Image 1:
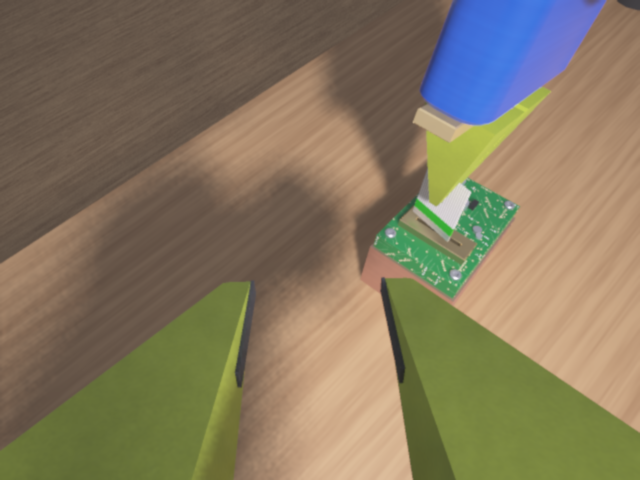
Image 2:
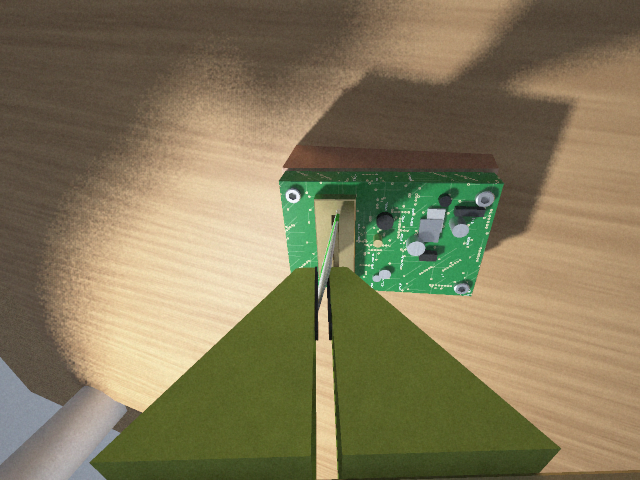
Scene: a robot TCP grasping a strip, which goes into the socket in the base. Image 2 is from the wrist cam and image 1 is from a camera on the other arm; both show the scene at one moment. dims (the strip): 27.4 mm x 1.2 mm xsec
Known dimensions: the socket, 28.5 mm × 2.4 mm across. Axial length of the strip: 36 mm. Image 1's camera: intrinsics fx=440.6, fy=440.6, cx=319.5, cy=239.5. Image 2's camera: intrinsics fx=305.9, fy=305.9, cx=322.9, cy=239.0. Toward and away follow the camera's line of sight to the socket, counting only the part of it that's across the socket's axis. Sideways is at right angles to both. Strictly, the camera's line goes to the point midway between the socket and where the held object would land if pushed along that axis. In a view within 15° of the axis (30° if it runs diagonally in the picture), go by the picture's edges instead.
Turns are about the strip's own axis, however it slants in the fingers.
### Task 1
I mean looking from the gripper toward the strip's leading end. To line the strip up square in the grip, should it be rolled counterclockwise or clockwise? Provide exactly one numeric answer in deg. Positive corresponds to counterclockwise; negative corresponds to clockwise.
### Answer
13

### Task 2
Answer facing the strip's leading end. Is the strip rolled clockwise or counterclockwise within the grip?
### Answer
counterclockwise

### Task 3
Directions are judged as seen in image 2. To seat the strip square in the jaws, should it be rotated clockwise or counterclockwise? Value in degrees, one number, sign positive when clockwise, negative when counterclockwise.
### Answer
-13
